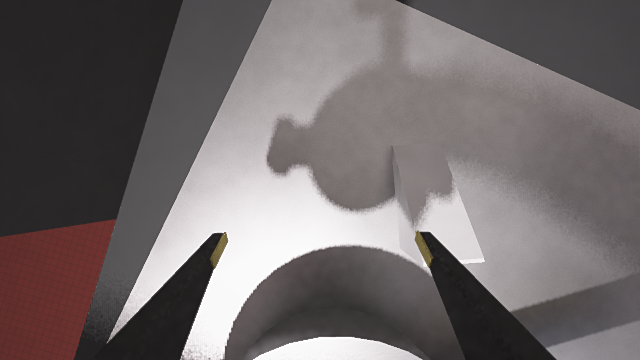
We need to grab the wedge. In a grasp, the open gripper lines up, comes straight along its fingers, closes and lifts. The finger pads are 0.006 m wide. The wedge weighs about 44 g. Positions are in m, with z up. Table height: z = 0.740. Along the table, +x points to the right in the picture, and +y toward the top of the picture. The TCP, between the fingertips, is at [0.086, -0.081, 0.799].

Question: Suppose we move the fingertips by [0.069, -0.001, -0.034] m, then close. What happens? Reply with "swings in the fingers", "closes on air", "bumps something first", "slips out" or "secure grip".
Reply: secure grip
